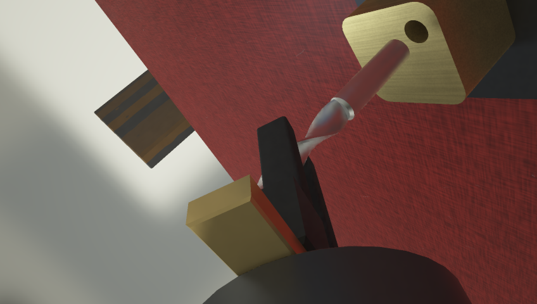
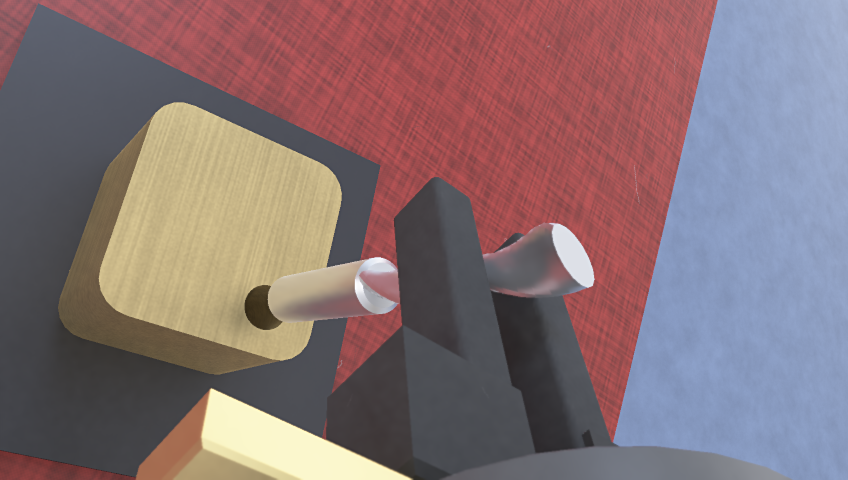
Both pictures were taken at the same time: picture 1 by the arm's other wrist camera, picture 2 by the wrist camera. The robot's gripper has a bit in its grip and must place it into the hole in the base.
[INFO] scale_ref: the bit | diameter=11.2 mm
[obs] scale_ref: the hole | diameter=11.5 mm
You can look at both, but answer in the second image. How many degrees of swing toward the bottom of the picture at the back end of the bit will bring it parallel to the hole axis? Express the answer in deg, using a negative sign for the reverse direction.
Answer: -5
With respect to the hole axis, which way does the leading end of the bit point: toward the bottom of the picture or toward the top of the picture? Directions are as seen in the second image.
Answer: up
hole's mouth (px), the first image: (416, 31)
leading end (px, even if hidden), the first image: (398, 49)
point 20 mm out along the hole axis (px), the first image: (388, 59)
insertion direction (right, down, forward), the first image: [0.69, -0.67, 0.27]
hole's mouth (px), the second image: (266, 307)
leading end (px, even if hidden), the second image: (287, 299)
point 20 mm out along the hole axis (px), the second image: (301, 294)
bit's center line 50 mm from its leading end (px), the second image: (405, 281)
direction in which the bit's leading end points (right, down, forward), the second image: [-0.59, 0.12, 0.80]
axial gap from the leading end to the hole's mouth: 12.6 mm
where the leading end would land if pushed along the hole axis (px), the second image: (265, 307)
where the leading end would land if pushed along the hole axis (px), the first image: (416, 32)
